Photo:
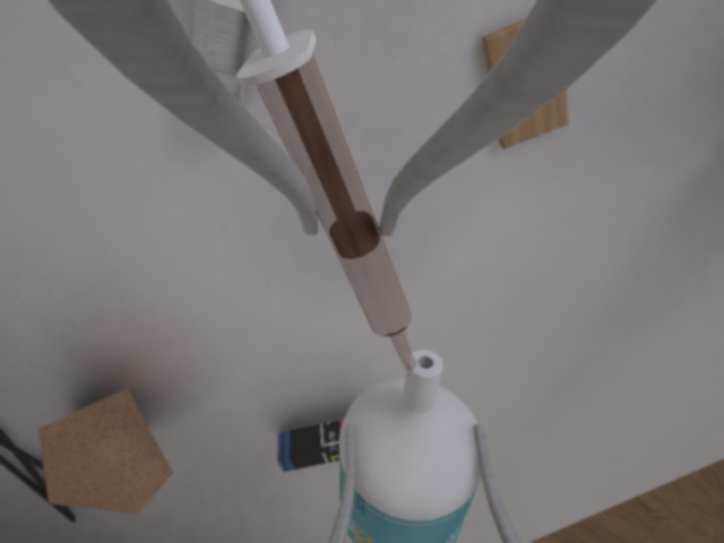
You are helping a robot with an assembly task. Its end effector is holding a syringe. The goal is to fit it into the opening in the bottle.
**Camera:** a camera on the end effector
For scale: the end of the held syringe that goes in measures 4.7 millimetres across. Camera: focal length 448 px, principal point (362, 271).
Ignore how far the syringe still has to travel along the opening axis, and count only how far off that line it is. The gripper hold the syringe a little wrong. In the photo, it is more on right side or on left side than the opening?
Left side
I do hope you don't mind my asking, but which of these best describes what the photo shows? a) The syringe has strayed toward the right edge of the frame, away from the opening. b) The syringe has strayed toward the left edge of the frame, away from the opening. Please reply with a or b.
b
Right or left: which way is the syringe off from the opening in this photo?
It's off to the left.
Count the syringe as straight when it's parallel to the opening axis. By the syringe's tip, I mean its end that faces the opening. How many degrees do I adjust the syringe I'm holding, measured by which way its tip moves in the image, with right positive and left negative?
-20°
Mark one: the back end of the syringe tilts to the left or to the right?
left
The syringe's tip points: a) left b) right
b
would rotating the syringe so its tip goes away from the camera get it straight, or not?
no
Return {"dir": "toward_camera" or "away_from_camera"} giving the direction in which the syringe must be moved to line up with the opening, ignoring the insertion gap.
{"dir": "away_from_camera"}
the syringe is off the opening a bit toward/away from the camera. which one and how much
toward, 3.6 mm
